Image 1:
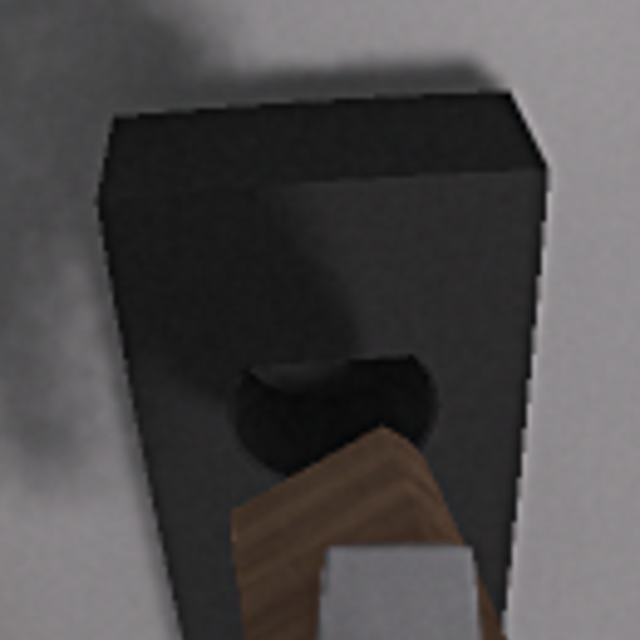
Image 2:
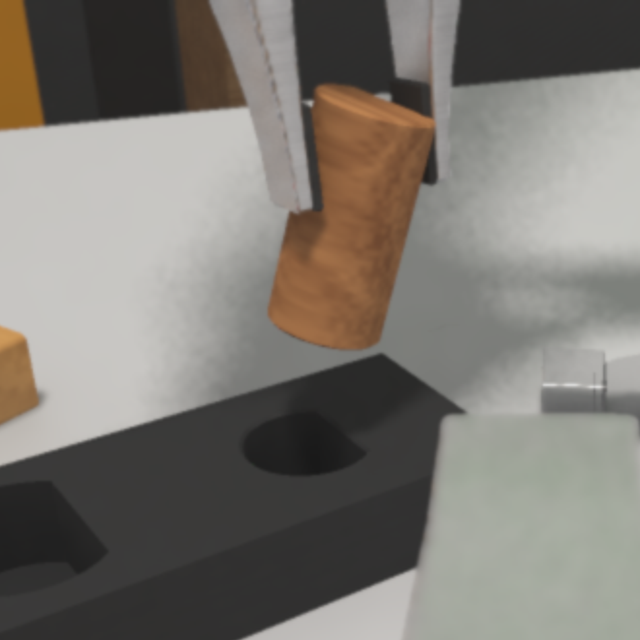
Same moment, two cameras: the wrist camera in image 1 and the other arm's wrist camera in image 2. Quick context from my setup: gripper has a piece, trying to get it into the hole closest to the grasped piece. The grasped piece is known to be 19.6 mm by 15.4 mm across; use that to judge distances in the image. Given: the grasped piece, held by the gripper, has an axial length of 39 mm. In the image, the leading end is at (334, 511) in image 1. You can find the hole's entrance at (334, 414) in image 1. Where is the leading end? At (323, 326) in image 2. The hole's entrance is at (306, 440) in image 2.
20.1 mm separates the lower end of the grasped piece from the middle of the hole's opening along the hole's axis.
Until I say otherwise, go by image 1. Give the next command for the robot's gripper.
Swing the piece's back end 5° to the left and 15° away from the viewer, pivoting on its leading end. Turn it 25° clockwise, as seen from its back end. Move the piece 1.2 mm to the right and 5.6 mm away from the viewer. Then guide it straight in.
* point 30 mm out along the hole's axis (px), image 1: (362, 629)
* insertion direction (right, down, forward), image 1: [-0.13, -0.63, 0.76]
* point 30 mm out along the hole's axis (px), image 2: (295, 283)
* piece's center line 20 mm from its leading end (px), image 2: (350, 216)
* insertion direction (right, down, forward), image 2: [-0.04, 0.85, 0.53]
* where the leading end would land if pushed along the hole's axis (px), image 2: (329, 428)
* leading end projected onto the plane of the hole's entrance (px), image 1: (318, 376)

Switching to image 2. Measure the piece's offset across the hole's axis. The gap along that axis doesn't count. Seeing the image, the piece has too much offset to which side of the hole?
The right

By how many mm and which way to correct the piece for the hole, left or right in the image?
4.2 mm left
